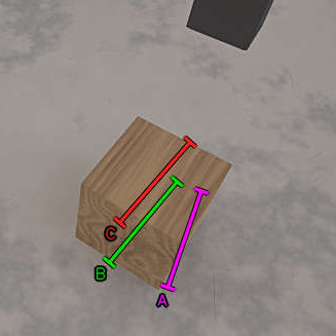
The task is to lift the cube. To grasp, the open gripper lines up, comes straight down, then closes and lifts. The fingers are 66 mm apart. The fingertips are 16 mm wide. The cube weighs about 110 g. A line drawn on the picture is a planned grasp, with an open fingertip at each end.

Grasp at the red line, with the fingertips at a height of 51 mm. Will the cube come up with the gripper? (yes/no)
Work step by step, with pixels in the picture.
Open fingertips: [119, 222] and [190, 142]
Way in: clear.
The fingers overlap it by 5 mm from their tips.
Width at the pads: 56 mm
Once gripped, the pads press on it about 5° from head-on.
Weight: about 110 g
Center of mass: [148, 203], 1 mm horizontally from the middle of where it's gripped
The pads can hold that.
Answer: yes
